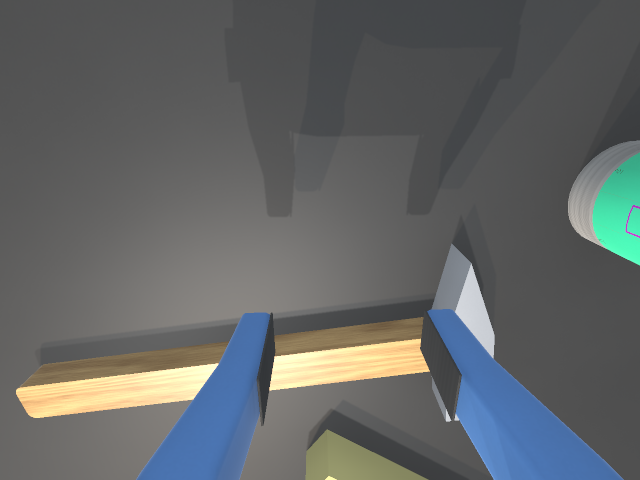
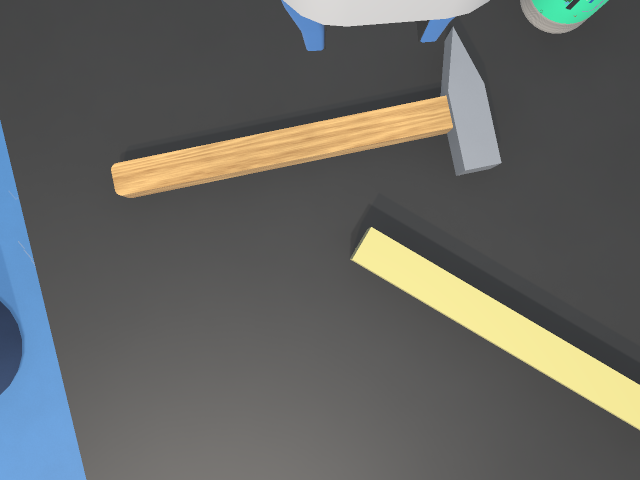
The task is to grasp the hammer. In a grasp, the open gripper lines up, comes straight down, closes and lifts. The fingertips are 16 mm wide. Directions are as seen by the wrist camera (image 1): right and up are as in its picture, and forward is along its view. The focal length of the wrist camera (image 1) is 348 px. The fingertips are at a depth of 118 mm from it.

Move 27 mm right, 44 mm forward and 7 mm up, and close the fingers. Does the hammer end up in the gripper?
No.

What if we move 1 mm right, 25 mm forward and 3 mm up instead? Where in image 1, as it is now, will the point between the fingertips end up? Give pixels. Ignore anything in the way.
(345, 307)

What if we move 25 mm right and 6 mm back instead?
(428, 336)

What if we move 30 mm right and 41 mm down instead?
(435, 451)

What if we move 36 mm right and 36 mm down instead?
(455, 437)

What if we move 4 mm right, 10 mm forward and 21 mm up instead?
(357, 266)

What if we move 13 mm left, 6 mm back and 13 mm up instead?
(309, 296)
